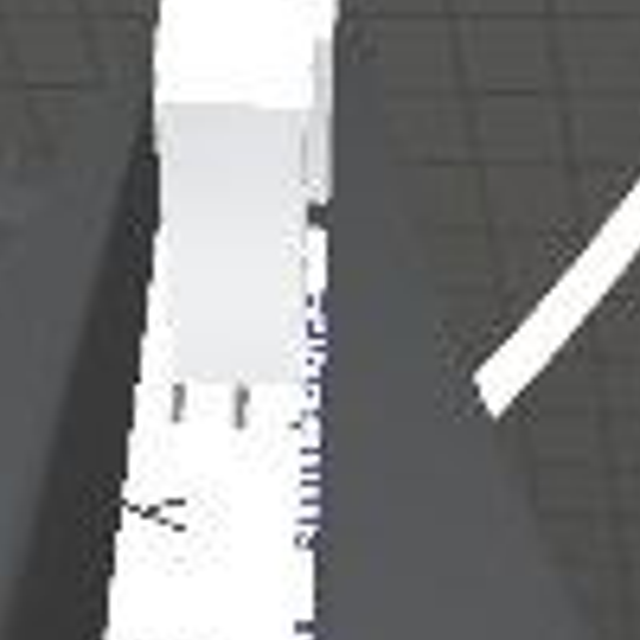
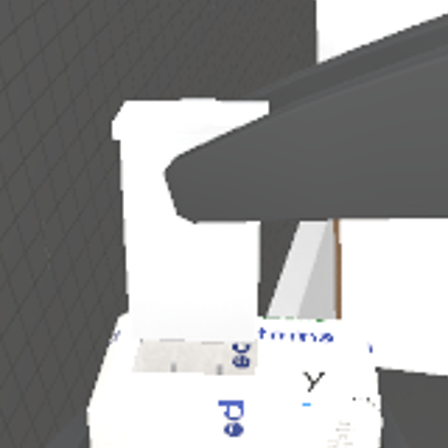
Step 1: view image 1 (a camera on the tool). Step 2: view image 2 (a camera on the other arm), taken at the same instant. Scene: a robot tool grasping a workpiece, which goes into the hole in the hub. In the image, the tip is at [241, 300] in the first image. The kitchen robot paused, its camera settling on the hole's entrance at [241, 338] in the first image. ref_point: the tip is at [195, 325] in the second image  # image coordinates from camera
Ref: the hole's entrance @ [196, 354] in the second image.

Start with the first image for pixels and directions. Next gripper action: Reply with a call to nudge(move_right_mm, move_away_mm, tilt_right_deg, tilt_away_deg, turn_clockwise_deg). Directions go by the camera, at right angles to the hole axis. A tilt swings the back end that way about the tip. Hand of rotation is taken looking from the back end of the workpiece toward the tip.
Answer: nudge(0.0, 0.0, 0, 0, 0)
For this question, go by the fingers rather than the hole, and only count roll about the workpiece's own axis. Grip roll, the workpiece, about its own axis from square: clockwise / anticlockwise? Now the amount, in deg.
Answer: 0°
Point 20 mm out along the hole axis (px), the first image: [239, 141]
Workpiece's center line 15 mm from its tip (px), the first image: [239, 149]
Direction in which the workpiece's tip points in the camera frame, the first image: [0.00, 0.71, 0.71]
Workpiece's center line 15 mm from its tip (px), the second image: [194, 214]
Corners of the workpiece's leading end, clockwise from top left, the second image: [141, 307], [257, 311], [254, 345], [130, 341]
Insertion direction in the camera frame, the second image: [-0.02, 0.80, 0.60]
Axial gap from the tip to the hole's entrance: 4 mm
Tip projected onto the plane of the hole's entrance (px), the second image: [196, 354]
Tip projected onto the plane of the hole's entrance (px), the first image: [241, 338]
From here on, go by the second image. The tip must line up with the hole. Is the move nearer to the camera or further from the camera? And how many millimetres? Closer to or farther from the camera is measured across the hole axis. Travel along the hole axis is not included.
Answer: 0 mm
